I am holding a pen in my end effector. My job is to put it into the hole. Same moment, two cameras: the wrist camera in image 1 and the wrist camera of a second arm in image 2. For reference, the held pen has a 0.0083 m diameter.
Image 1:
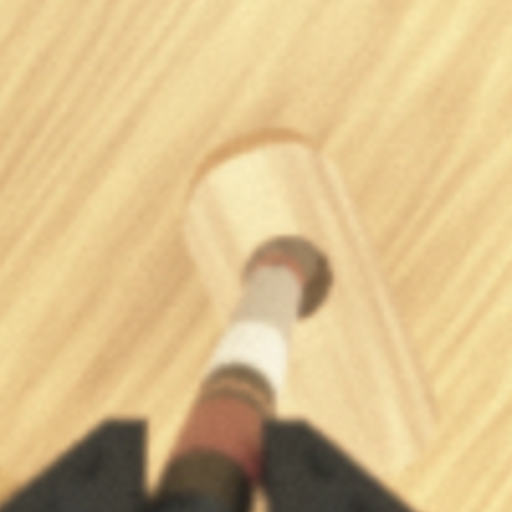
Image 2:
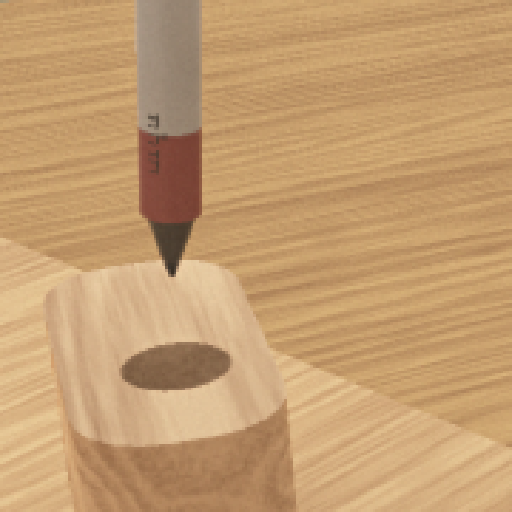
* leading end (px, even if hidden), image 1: (280,271)
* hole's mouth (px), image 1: (287,278)
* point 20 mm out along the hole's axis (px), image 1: (294,298)
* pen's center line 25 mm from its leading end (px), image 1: (272,294)
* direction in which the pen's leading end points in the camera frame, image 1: [0.09, -0.07, 0.99]
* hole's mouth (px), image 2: (176,366)
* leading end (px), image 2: (172,276)
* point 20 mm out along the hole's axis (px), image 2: (161,240)
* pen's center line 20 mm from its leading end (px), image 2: (170,144)
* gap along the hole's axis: 16.3 mm
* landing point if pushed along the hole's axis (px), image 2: (183,378)
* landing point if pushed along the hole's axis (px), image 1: (275,256)
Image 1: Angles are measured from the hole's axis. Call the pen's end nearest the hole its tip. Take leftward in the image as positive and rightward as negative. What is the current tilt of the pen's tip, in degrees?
-5°
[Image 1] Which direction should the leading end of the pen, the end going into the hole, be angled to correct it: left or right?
left
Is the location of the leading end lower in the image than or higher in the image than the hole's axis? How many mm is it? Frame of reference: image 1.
3.9 mm higher
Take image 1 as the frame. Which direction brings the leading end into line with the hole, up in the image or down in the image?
down
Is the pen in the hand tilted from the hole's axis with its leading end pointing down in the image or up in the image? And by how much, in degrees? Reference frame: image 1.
1 degree down
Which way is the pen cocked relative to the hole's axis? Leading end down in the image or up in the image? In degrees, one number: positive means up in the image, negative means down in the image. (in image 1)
-1
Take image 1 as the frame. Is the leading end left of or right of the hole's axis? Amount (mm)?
2.0 mm left
